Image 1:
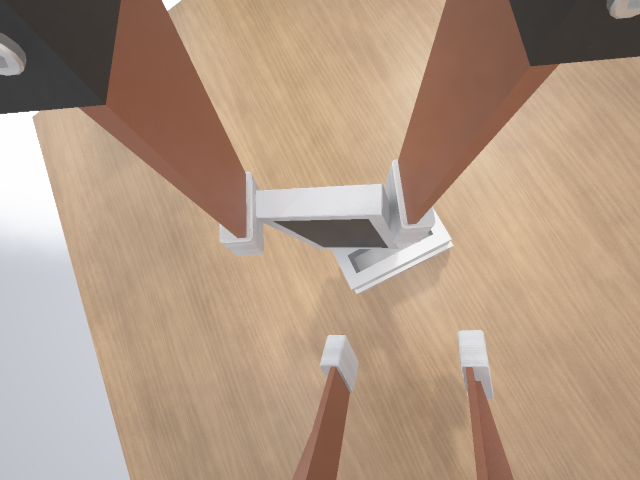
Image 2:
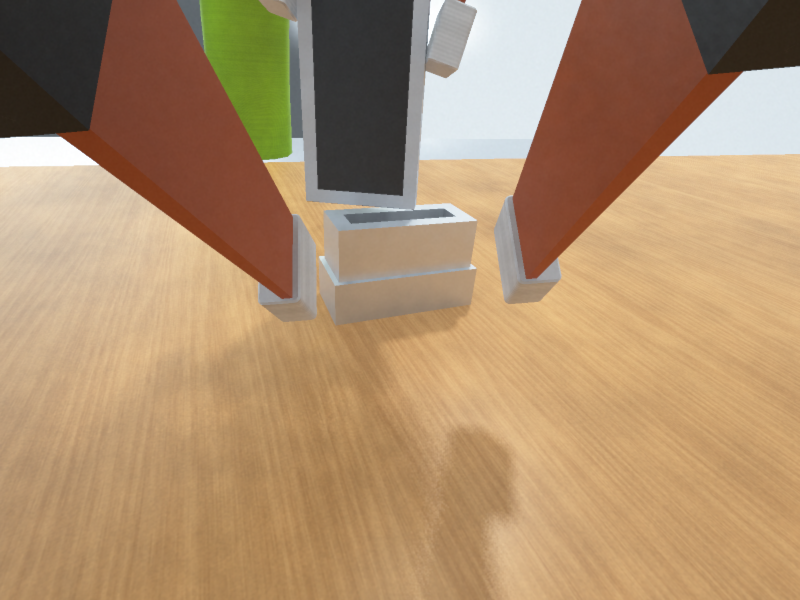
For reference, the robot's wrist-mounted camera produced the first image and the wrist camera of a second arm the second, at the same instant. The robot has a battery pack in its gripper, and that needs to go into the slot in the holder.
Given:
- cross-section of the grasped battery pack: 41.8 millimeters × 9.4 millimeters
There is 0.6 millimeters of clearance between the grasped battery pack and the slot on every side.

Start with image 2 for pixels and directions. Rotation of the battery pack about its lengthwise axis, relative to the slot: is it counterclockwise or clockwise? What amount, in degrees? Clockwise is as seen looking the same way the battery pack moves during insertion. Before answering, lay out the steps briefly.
Across its lower end, its midline runs from (309, 198) to (415, 207)
Matched to the slot, that would run from (308, 205) to (411, 200)
So it's rolled about 28° clockwise
=> 28° clockwise
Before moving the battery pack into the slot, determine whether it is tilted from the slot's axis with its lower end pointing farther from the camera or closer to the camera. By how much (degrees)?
2° closer
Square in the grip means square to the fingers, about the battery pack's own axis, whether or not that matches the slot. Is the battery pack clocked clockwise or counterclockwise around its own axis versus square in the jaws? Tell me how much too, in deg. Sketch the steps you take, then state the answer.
Across its lower end, its midline runs from (309, 198) to (415, 207)
Square in the fingers, that would run from (308, 200) to (415, 205)
So it's rolled about 7° clockwise
=> 7° clockwise
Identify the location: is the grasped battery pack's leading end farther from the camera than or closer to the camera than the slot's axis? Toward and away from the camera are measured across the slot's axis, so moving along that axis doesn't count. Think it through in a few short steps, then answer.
Lower end at (362, 202), slot at (400, 215)
Gap along the axis ≈ 2.9 mm
Pushed straight in, it lands at (362, 209)
Its miss has a component of 3.5 px farther from the camera
Scale that way ≈ 0.8 px/mm
Offset = 3.5 / 0.8 = 4.4 mm
=> farther
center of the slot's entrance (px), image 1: (389, 245)
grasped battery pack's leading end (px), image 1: (357, 240)
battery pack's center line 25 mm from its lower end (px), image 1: (347, 230)
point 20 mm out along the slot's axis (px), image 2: (404, 162)
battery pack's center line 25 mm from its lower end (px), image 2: (362, 134)
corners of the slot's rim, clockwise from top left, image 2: (343, 214), (443, 208), (456, 216), (350, 223)
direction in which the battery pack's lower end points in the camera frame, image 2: [-0.05, 0.89, 0.46]
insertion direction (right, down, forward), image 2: [-0.06, 0.87, 0.49]
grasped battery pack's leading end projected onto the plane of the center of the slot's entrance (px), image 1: (358, 240)
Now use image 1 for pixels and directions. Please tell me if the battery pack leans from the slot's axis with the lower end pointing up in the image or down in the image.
down
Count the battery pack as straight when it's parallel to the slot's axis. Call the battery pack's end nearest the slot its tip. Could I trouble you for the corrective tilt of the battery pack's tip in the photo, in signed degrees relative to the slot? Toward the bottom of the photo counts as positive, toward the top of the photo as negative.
-2°
